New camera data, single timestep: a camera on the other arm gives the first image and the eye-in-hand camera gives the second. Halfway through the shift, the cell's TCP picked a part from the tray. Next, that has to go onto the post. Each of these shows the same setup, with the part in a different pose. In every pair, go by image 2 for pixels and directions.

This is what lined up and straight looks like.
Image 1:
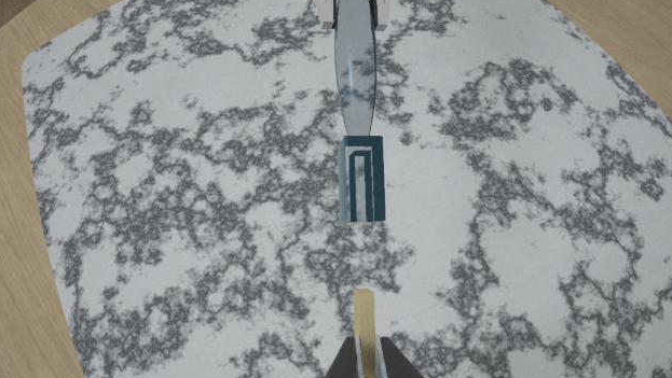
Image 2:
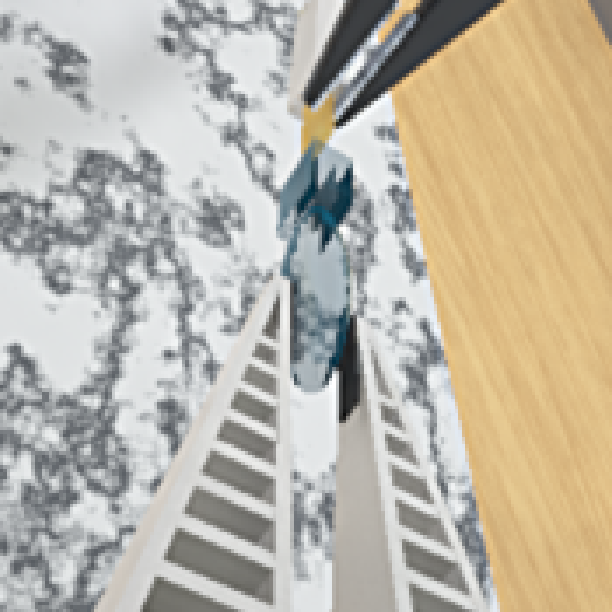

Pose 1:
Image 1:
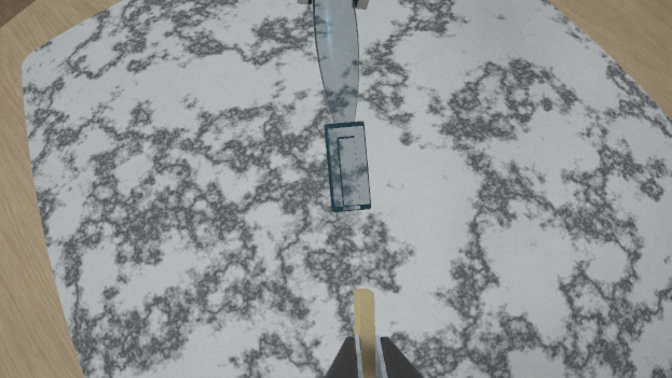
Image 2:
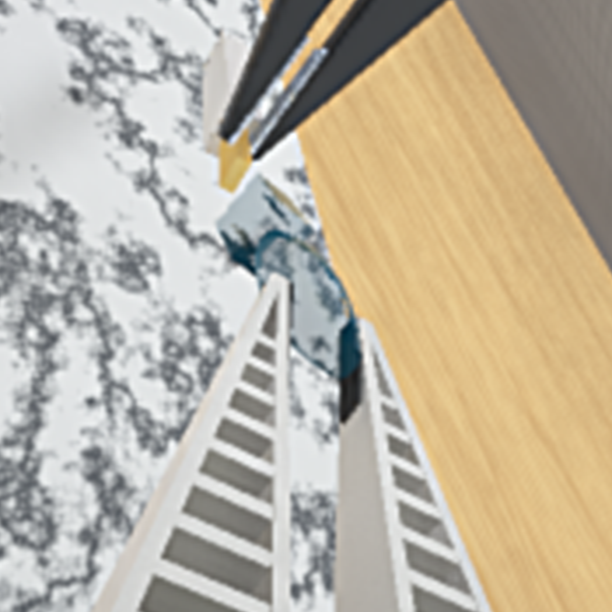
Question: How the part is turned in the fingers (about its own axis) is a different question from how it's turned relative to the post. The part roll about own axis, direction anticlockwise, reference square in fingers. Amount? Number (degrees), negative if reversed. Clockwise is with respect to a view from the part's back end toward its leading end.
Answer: -10
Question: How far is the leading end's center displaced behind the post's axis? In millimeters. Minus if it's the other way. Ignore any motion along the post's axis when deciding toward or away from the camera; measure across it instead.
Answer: 0.4
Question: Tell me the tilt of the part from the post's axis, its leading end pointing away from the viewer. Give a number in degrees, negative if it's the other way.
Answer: 4
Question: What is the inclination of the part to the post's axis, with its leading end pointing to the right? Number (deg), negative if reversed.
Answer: -8
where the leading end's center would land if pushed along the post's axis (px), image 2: [248, 176]

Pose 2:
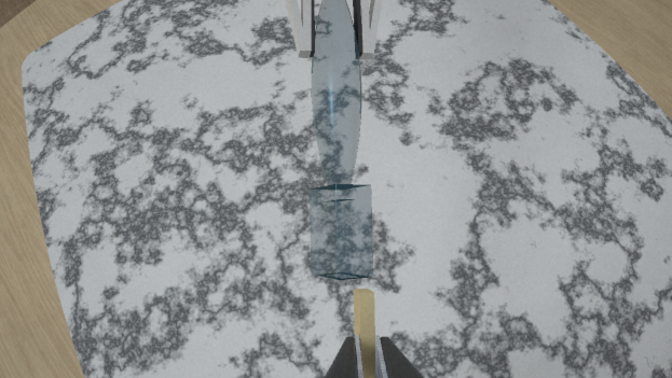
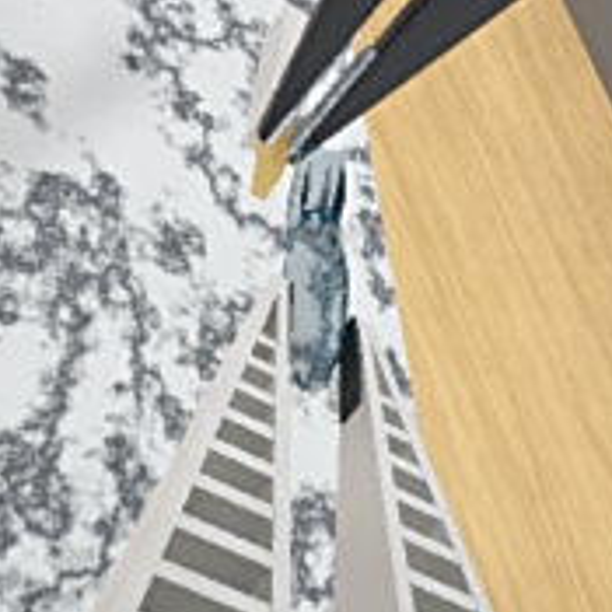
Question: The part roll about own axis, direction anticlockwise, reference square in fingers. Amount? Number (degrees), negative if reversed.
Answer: 19
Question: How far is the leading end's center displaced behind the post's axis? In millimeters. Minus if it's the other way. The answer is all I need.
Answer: -4.5
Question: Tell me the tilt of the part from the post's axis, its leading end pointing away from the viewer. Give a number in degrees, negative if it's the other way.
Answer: 1
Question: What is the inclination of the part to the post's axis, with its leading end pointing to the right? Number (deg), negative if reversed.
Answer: 0
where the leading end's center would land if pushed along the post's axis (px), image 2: [315, 168]

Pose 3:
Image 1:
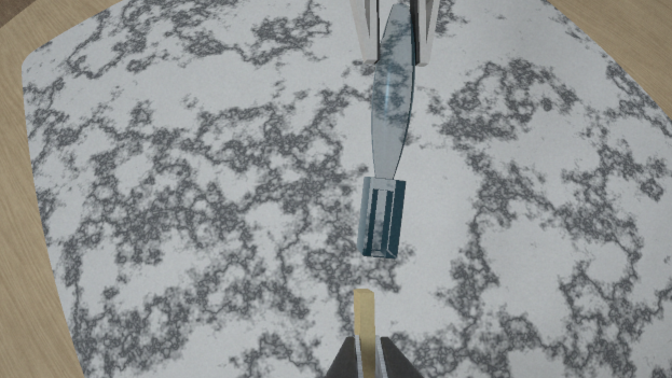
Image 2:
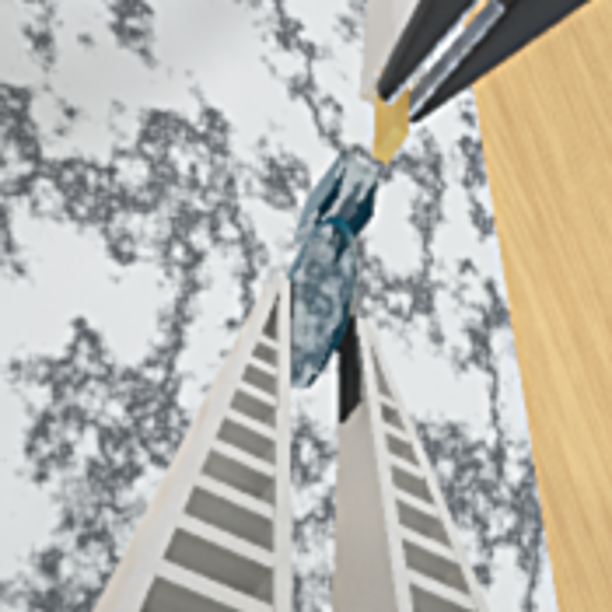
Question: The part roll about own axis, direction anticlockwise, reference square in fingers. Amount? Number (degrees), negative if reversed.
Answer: -3
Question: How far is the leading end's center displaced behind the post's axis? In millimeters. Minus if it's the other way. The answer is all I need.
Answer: 6.2
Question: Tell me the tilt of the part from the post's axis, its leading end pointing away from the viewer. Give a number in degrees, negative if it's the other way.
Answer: 10
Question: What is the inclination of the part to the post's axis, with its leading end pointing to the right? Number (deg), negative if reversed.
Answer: 2
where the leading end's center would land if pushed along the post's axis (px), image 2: [344, 165]

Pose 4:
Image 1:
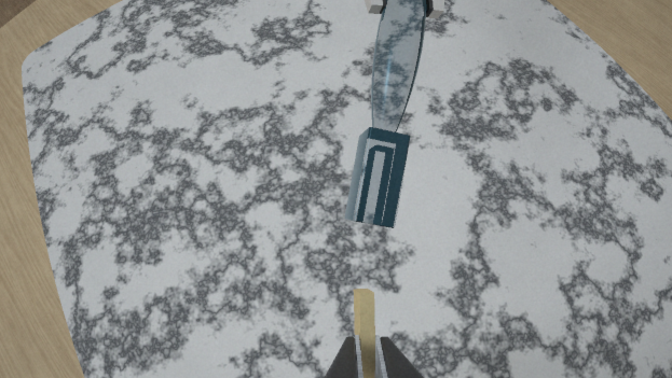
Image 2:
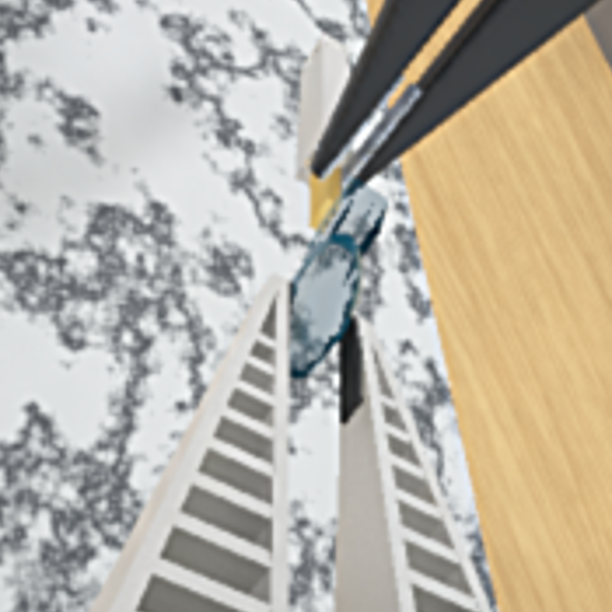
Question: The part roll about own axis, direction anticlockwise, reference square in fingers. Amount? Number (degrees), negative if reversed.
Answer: 0
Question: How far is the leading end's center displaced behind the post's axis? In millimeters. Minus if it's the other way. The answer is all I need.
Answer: -9.4
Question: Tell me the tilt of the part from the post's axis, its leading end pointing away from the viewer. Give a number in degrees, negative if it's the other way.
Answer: 9
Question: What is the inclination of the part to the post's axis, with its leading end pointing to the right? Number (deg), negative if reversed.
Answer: 8
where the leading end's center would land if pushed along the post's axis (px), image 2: [351, 181]
